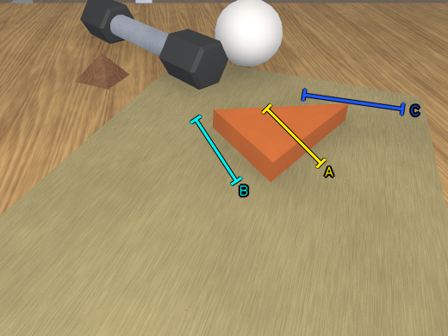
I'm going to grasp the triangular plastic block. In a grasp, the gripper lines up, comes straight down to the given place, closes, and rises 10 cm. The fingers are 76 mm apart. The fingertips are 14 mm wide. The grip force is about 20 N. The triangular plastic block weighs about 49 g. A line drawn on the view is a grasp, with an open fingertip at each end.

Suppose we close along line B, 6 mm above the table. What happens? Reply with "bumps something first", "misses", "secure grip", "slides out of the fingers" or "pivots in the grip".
misses
